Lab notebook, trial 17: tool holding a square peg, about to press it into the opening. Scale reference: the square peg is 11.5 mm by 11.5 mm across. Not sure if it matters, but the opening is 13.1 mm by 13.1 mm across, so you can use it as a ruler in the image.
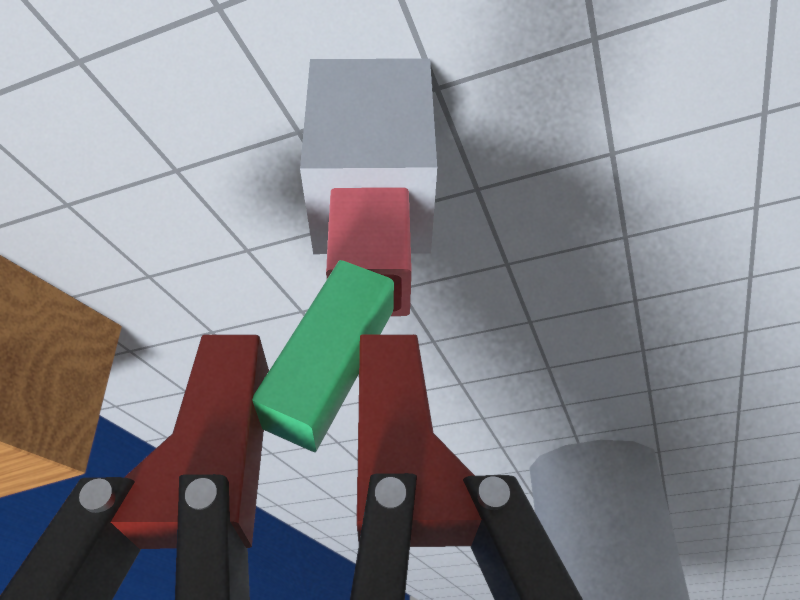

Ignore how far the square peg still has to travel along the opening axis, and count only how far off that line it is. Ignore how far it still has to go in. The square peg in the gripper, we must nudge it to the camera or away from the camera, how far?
Away from the camera, 8 mm.

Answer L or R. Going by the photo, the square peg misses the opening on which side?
L

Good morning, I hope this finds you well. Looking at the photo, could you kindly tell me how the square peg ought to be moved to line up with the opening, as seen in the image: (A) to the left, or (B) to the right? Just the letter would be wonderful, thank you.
B

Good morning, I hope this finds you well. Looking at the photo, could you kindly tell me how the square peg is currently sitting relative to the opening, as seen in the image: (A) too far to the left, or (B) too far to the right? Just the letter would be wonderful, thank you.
A

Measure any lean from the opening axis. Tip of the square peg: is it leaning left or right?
Right.
